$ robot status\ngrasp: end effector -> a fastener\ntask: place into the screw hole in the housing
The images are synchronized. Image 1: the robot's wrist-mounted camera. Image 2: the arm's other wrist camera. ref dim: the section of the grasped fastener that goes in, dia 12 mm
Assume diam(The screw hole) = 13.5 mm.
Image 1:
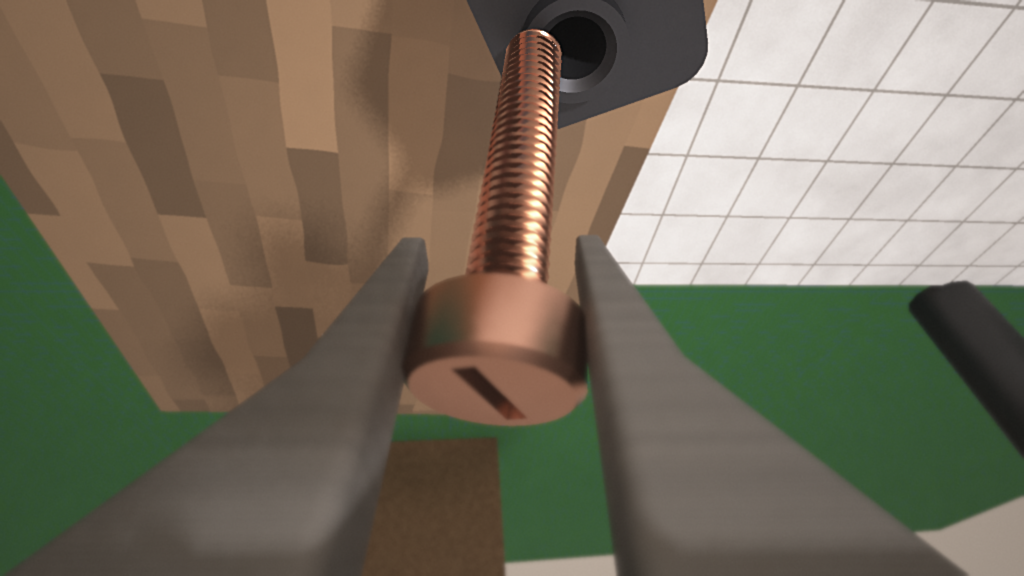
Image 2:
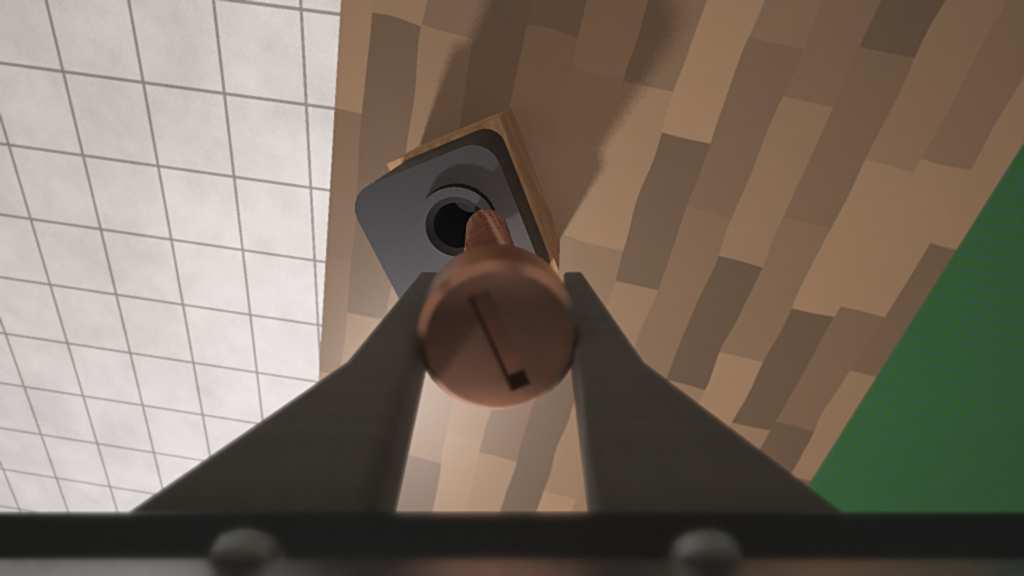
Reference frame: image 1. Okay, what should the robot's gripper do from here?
Swing the fastener's tail end 5° to the right and 3° toward the viewer, pivoting on its tip. Shift the fastener 8.6 mm to the right and 1.5 mm away from the viewer. Then guide it straight in.
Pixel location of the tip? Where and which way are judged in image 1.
(533, 55)
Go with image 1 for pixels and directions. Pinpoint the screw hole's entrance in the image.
(575, 54)
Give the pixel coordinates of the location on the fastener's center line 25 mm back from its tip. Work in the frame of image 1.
(524, 130)
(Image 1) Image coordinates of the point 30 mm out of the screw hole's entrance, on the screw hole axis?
(588, 136)
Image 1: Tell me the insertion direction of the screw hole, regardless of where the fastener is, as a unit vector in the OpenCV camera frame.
[0.00, -0.77, 0.64]
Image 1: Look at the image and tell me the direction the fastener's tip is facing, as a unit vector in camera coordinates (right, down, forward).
[0.08, -0.81, 0.58]
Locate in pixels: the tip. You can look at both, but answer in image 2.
(486, 228)
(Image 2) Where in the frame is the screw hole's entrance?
(456, 227)
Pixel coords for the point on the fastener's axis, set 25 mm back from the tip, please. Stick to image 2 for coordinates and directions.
(489, 250)
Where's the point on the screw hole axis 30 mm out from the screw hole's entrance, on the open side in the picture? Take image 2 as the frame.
(440, 262)
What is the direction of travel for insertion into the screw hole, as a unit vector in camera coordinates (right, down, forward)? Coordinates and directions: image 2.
[0.00, -0.37, 0.93]
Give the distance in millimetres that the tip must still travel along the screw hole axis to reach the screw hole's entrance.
0.7 mm
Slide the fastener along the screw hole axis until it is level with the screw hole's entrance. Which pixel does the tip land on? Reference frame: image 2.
(487, 228)
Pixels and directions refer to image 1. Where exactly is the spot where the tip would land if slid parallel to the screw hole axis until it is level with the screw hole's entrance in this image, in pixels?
(533, 53)
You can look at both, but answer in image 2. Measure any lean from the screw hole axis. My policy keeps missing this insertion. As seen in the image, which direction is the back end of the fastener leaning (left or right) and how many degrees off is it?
Right, 3 degrees
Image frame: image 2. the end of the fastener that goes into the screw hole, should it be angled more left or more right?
right
